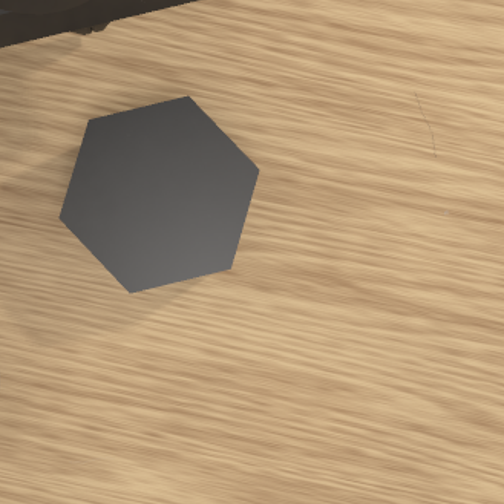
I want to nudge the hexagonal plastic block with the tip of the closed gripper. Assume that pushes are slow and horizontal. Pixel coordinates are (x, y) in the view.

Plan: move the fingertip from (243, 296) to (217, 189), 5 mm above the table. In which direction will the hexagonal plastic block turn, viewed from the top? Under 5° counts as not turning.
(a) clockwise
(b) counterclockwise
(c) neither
b
